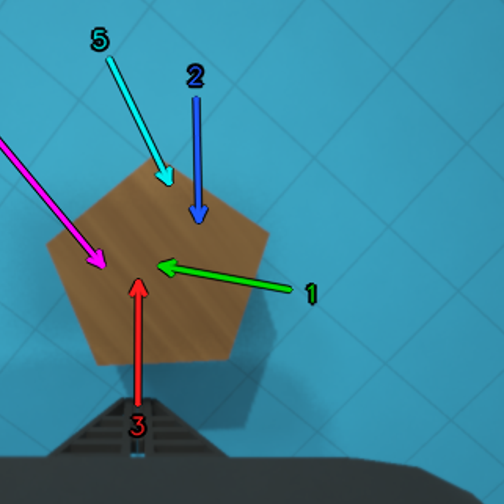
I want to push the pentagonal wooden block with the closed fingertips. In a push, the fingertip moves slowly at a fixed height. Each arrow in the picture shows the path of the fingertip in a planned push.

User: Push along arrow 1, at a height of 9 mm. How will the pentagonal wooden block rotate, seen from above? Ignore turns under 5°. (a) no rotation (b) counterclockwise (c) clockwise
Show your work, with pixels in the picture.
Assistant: The push goes from [289, 289] to [160, 265].
In the picture, it goes mostly left.
The center of mass is at [156, 265].
The push's line passes through the center of mass.
Pushing left, through the center of mass, slides it with almost no turn.
Answer: a
